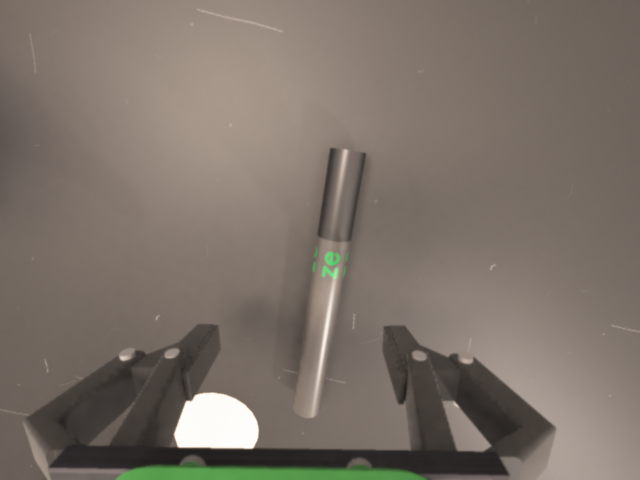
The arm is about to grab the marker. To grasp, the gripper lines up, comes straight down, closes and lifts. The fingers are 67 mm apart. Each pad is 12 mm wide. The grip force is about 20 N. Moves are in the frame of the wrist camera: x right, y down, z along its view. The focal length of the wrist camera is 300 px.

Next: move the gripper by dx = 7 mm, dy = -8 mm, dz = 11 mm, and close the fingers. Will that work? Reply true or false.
false
